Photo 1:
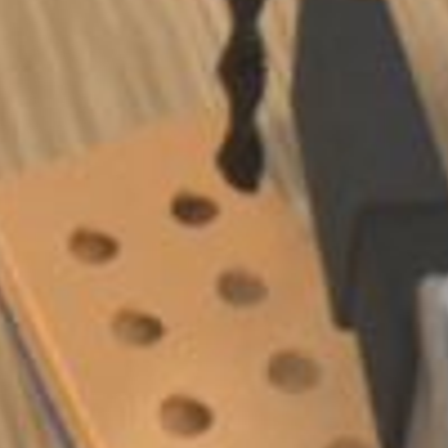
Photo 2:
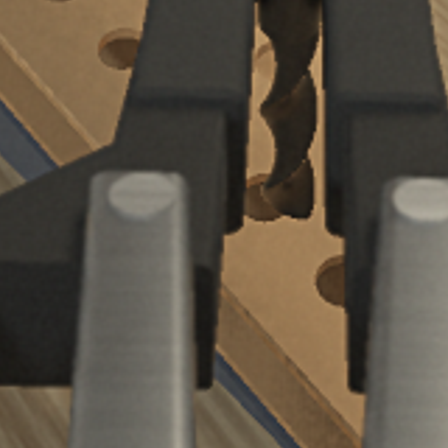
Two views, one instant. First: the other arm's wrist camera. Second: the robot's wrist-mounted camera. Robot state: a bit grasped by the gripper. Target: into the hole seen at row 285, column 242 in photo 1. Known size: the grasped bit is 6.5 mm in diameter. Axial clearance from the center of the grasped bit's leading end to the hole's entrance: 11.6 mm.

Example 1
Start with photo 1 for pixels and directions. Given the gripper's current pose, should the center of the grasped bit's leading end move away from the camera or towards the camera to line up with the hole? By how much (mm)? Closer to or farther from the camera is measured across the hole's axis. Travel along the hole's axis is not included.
9 mm towards
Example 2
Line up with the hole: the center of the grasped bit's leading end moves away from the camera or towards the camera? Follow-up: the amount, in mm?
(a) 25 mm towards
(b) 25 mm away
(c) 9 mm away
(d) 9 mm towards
d
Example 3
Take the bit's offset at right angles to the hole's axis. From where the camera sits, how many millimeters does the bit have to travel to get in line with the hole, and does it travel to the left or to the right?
1 mm, to the right
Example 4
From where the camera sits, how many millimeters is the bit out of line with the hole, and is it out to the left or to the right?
1 mm, to the left
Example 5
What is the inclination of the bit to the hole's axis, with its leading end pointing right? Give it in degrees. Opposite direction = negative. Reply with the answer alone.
-1
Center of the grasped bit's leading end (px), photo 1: (238, 180)
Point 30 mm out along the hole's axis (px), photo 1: (244, 137)
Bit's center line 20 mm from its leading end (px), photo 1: (241, 73)
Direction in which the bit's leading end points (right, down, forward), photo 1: [0.05, 0.77, 0.64]
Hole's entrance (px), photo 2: (264, 197)
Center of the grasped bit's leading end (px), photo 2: (287, 203)
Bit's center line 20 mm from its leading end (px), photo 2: (288, 105)
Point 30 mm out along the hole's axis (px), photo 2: (265, 50)
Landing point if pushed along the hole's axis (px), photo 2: (285, 255)
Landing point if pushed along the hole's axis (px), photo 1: (238, 235)
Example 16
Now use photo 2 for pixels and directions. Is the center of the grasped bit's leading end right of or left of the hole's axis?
Right
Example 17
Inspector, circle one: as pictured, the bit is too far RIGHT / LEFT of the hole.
Right
